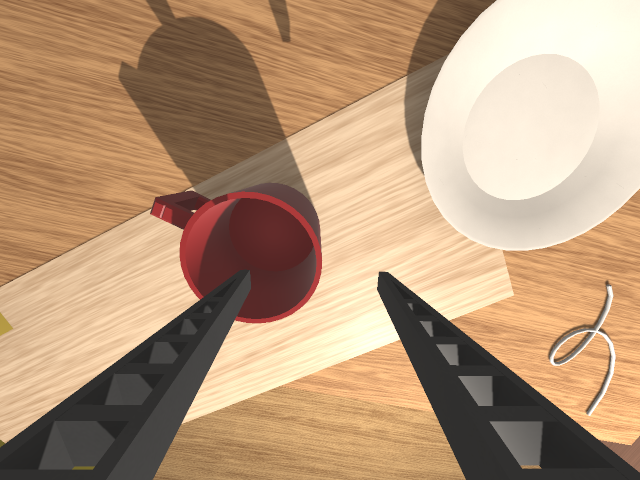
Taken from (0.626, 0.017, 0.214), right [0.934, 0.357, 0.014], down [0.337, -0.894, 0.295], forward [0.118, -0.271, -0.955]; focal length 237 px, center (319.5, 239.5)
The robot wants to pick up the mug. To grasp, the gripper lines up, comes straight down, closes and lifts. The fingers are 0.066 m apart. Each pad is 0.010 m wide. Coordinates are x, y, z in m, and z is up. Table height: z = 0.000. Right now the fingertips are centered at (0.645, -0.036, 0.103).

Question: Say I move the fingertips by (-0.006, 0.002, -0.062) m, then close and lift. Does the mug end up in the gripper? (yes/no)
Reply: yes

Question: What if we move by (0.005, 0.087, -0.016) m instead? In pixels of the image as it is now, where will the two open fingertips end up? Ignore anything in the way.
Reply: (319, 113) and (454, 117)

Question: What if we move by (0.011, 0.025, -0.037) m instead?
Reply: (293, 224) and (395, 226)

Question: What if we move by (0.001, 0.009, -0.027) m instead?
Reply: (268, 247) and (375, 249)
